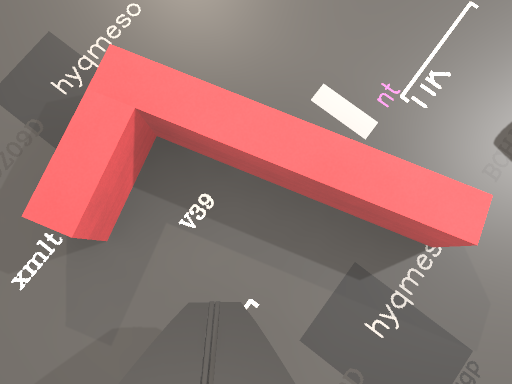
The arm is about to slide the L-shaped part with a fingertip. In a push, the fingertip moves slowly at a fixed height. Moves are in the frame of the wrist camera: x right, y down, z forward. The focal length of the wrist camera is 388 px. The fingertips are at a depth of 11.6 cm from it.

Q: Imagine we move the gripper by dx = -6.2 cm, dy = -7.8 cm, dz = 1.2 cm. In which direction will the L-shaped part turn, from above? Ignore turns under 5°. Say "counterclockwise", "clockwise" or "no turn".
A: clockwise
